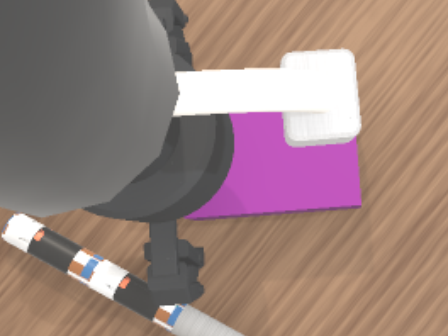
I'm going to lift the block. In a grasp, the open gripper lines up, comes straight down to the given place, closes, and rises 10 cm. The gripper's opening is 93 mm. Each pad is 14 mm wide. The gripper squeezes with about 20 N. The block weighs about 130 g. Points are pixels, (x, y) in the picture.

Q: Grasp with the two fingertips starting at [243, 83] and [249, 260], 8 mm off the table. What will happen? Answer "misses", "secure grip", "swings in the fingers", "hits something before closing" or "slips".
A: secure grip
